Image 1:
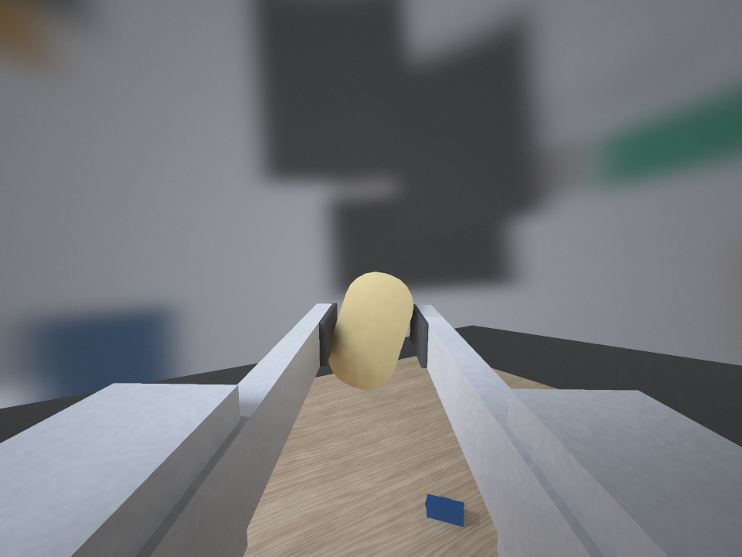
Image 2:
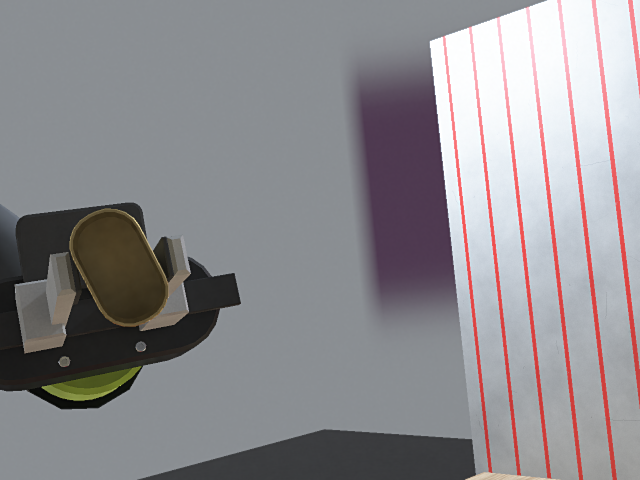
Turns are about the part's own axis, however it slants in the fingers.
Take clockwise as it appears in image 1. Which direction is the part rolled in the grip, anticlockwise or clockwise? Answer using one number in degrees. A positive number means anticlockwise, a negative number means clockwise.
-18
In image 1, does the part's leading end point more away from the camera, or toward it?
Away
